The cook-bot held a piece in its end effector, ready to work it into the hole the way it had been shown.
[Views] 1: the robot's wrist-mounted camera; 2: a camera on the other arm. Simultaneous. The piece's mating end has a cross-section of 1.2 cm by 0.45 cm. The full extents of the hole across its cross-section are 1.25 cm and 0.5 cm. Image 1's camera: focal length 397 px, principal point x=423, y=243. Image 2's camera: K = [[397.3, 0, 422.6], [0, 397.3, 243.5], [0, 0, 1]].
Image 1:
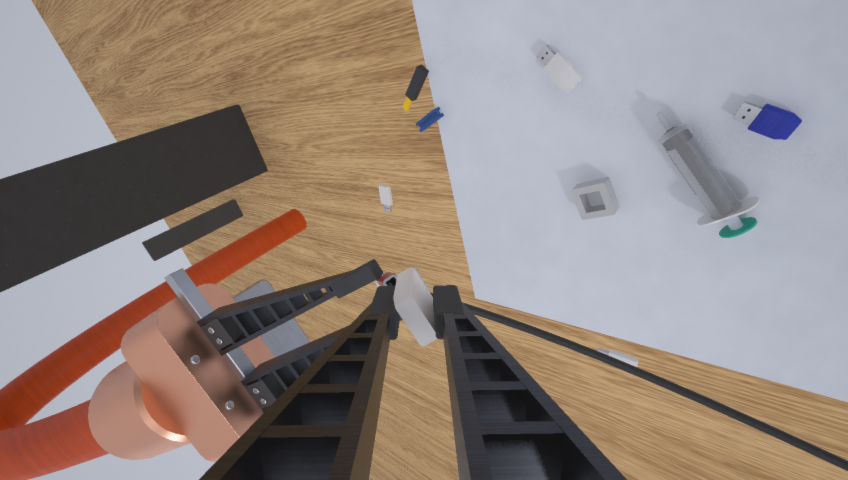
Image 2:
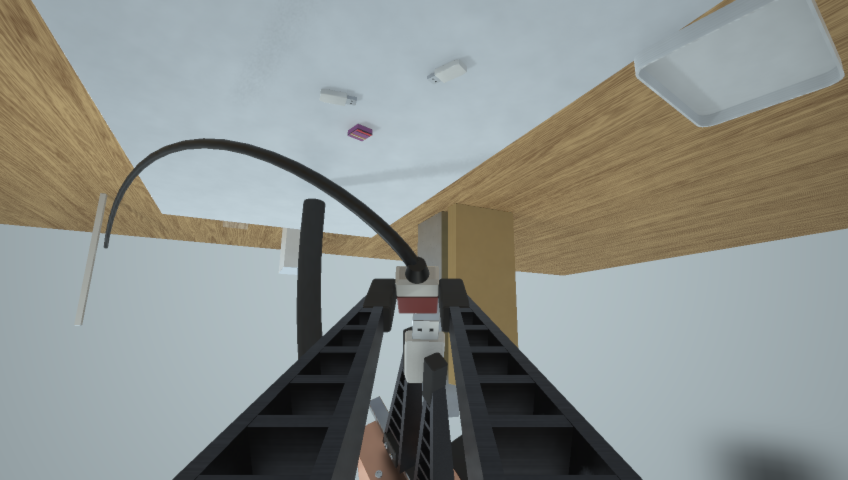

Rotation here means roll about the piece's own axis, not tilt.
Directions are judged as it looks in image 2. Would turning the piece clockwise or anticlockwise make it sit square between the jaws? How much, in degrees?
anticlockwise, 31°
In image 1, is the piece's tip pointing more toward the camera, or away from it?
away
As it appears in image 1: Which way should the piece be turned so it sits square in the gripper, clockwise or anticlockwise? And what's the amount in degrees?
clockwise, 31°
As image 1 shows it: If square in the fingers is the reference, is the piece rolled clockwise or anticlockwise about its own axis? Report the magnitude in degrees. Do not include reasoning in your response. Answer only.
anticlockwise, 31°
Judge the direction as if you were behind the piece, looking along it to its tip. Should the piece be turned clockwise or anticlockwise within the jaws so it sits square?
clockwise
